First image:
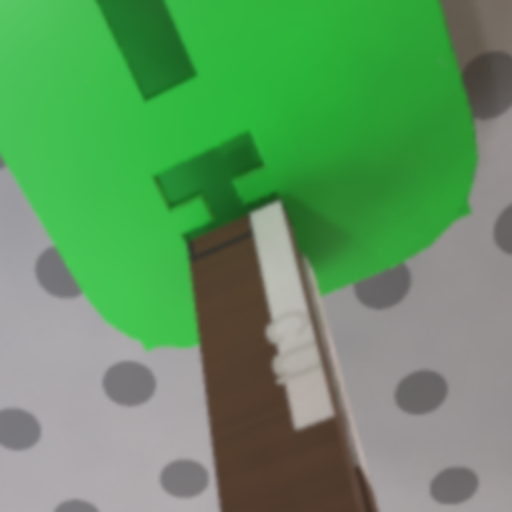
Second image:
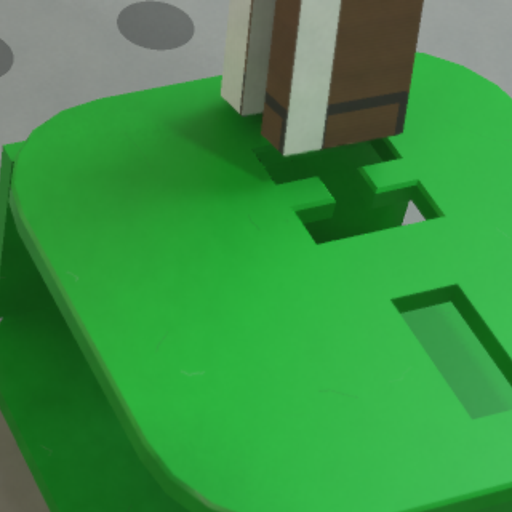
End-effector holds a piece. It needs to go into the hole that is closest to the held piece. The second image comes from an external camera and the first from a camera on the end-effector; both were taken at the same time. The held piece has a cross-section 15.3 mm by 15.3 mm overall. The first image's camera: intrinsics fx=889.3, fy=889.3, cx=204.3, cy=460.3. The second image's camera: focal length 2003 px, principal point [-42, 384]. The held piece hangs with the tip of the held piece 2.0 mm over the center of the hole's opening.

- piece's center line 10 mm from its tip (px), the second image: [319, 38]
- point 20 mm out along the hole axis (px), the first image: [228, 254]
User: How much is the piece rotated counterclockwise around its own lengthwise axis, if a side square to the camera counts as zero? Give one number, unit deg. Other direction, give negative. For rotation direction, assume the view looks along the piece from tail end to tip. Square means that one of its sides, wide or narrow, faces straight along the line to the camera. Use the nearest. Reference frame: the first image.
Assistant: +13
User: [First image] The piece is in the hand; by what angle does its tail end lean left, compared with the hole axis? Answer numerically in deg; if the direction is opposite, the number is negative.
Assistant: -2
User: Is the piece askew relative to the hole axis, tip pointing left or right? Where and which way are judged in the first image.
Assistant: left
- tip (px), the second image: [309, 117]
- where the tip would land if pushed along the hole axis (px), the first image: [250, 252]
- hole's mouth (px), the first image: [223, 201]
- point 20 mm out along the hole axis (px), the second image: [386, 42]
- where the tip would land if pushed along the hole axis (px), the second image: [306, 130]
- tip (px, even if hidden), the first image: [251, 257]
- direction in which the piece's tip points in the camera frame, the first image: [-0.09, -0.75, 0.65]
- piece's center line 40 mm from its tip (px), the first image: [290, 447]
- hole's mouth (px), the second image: [347, 182]
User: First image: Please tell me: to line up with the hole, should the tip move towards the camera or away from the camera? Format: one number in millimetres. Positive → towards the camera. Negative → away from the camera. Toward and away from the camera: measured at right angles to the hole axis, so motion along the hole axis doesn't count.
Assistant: +8.7
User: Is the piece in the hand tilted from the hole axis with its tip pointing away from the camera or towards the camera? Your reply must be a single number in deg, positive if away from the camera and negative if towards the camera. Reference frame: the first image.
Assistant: -13
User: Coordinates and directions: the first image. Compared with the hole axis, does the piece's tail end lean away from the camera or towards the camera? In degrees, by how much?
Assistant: away, 13 deg
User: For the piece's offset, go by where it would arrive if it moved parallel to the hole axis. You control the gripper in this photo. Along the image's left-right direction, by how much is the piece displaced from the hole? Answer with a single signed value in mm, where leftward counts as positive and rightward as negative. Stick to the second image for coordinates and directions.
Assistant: +6.0 mm
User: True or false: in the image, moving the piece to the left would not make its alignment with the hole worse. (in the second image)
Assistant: False
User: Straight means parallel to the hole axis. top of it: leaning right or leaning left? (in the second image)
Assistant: left
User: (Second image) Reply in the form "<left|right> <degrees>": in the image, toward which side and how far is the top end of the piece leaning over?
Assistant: left 7
